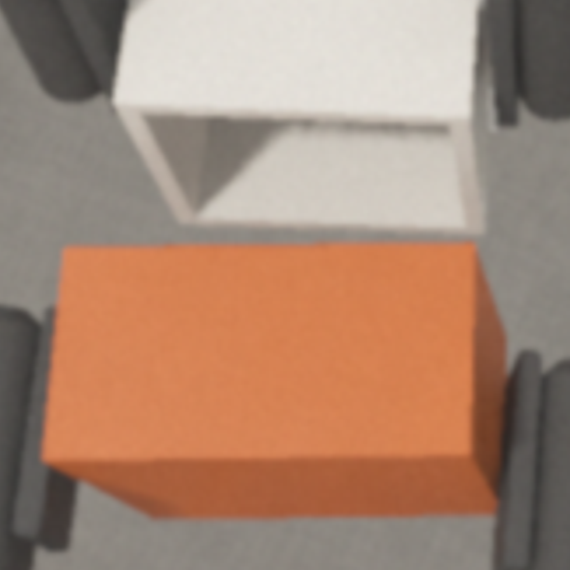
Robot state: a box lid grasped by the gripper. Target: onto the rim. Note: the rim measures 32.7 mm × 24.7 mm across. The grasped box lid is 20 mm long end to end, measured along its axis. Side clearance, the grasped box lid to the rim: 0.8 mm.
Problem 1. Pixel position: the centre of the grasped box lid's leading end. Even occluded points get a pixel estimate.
(307, 295)

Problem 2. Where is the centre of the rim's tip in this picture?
(314, 174)

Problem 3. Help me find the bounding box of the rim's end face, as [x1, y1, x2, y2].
[113, 103, 484, 234]

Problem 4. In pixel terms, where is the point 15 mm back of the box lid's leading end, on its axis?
(299, 442)

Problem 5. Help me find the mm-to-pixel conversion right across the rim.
10.2

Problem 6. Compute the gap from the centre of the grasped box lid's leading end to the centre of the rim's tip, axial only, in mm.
12.3 mm

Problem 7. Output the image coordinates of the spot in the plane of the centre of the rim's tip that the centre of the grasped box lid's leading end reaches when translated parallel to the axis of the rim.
(318, 185)

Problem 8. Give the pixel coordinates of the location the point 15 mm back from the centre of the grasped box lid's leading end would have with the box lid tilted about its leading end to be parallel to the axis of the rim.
(292, 438)

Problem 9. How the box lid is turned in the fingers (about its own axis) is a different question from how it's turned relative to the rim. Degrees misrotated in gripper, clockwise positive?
-12°

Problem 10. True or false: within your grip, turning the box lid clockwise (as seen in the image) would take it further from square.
False

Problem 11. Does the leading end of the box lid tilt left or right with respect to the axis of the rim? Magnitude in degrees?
Left, 3°

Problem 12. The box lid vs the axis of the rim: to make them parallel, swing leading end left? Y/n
No

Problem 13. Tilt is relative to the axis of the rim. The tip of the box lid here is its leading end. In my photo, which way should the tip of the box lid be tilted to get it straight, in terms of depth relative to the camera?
Away from the camera

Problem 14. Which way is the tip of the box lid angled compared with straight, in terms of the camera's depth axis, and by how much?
Toward the camera, 4°

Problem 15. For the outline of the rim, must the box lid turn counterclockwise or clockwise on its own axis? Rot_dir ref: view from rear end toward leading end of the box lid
Clockwise

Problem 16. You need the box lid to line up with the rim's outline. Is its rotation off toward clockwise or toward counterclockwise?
It's off toward counterclockwise.

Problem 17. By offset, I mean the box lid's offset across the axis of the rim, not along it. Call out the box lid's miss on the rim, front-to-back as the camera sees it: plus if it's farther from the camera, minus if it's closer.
+2.3 mm

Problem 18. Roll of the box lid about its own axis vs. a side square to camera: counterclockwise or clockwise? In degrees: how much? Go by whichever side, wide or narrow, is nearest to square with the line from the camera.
Counterclockwise, 14°

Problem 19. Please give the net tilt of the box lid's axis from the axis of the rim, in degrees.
5°
